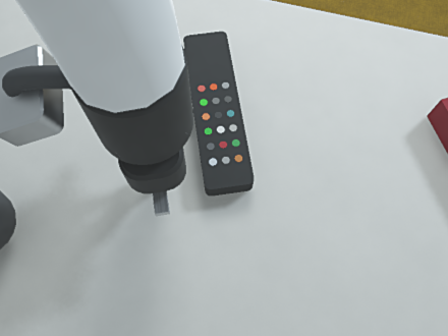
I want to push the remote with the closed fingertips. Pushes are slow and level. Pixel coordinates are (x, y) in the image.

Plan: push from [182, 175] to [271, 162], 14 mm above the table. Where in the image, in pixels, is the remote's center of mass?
[216, 109]

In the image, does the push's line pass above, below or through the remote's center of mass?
Below it

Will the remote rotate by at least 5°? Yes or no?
Yes
